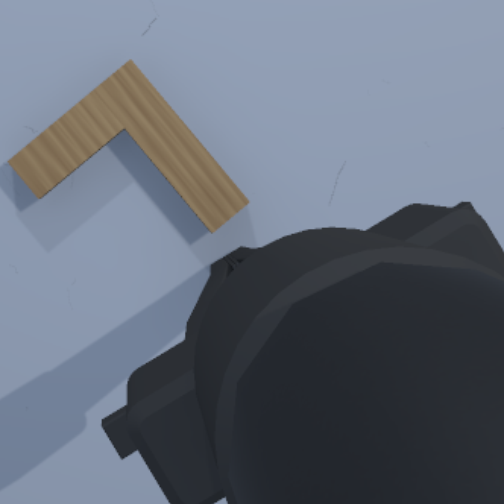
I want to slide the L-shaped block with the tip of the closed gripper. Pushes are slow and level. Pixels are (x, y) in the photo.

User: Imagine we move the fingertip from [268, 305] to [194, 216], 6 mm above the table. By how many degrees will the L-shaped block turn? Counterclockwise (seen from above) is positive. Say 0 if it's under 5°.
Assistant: 0
